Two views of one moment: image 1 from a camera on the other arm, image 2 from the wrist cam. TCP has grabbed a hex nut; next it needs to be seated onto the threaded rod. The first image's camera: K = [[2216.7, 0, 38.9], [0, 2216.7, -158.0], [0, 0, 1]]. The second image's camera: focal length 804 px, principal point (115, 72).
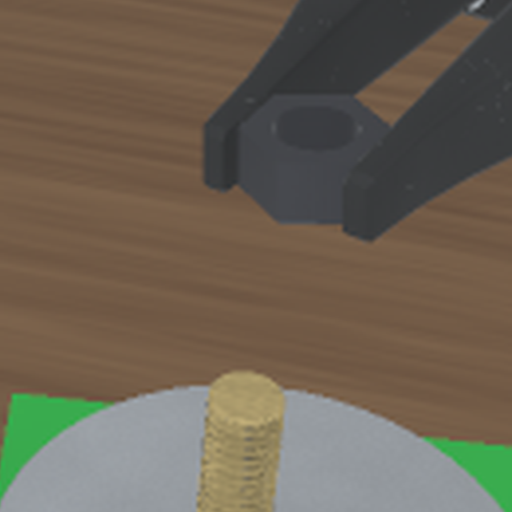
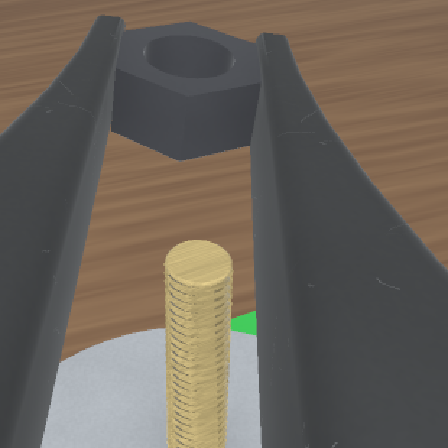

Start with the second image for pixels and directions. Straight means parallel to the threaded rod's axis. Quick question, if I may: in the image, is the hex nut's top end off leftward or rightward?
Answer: It is off 6.0° rightward.
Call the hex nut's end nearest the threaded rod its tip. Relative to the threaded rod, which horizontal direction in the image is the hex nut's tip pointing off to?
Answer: Left
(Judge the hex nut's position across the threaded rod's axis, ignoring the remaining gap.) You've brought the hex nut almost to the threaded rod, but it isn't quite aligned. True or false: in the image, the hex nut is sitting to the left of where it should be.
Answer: True
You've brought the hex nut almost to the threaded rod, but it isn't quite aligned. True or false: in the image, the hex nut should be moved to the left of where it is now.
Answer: False
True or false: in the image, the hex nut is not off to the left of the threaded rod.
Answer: False
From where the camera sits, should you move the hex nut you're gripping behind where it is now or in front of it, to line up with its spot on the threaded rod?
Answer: Behind
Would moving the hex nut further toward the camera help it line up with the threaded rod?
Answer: No
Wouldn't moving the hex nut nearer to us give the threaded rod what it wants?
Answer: No
